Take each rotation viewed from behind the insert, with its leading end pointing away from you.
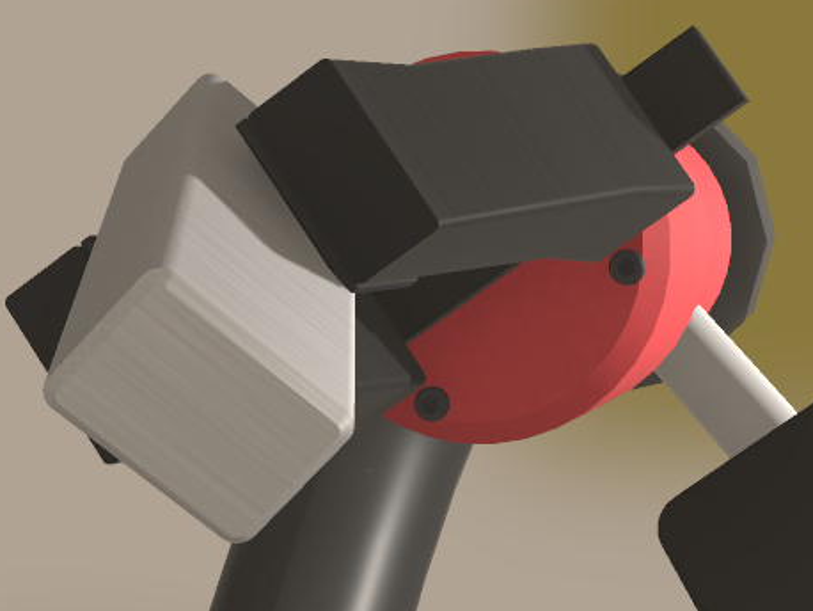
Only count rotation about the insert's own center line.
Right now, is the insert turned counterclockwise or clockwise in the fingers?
Clockwise
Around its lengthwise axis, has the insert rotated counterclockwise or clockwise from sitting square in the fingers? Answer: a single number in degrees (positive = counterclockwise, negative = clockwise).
-10
